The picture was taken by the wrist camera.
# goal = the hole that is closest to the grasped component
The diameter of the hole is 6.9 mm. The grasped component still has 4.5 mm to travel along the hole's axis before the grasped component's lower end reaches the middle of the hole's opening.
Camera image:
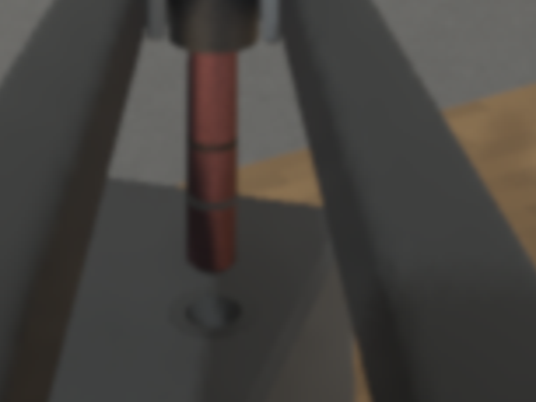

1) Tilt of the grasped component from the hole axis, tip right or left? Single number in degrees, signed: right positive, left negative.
-4

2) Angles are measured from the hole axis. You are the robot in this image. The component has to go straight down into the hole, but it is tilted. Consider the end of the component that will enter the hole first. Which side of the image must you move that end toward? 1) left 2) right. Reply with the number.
2

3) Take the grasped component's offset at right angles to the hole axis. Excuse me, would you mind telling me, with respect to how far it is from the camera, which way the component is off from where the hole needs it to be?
Too far from the camera

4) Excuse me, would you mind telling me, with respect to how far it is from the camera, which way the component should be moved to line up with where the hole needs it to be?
Nearer the camera

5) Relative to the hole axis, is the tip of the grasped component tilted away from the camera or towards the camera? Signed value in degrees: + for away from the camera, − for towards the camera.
0

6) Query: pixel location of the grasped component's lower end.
(211, 264)

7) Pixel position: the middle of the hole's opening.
(213, 311)

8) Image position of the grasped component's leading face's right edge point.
(228, 264)

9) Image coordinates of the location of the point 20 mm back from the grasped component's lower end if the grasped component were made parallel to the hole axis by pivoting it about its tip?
(201, 114)

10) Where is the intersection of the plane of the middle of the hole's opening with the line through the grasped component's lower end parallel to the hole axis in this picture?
(213, 297)

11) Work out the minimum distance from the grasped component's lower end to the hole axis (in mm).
3 mm
